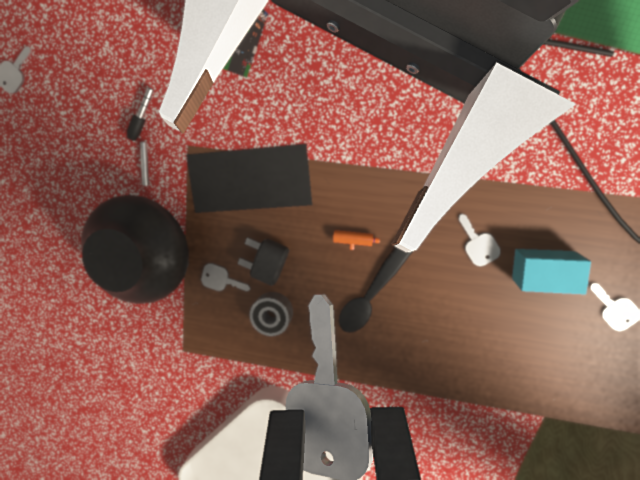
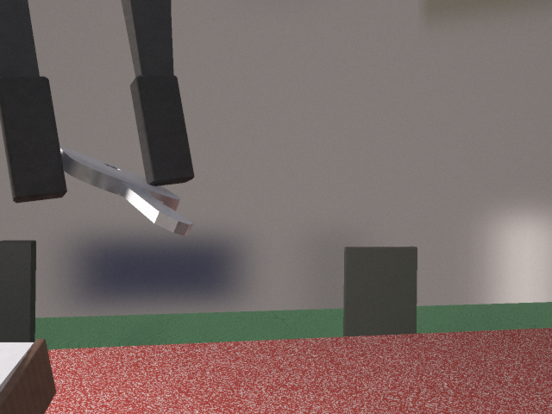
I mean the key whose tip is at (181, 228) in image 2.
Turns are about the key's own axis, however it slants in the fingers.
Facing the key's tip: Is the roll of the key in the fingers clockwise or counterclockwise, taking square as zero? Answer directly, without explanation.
clockwise
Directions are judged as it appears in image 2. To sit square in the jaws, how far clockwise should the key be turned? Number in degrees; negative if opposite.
-27
